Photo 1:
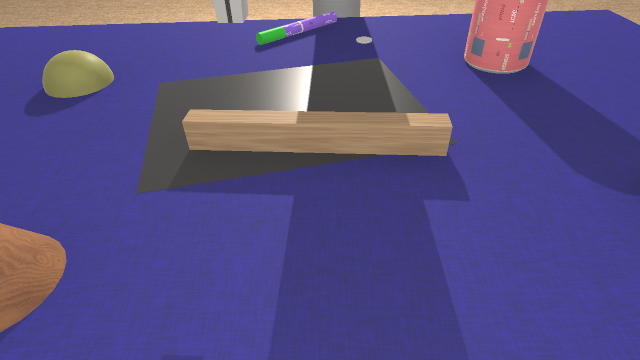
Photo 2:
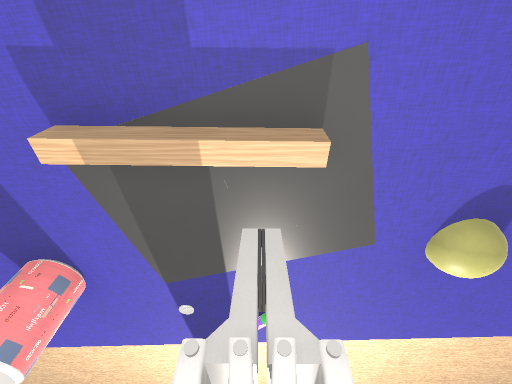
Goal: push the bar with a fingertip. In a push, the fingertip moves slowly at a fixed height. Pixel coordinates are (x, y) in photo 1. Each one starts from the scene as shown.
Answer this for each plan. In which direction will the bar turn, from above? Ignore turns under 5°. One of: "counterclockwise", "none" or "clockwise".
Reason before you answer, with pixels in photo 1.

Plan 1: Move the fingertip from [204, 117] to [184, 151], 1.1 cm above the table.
Center of mass: [315, 132]
Looking along the push, its line passes 10.7 cm right of the center of mass.
Pushing on the right turns it counterclockwise.
Answer: counterclockwise

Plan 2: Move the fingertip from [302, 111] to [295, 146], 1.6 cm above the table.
Center of mass: [315, 132]
Looking along the push, its line passes 1.4 cm right of the center of mass.
Pushing on the right turns it counterclockwise.
Answer: counterclockwise

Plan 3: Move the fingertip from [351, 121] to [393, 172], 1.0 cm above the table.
Center of mass: [315, 132]
Looking along the push, its line passes 3.9 cm left of the center of mass.
Pushing on the left turns it clockwise.
Answer: clockwise
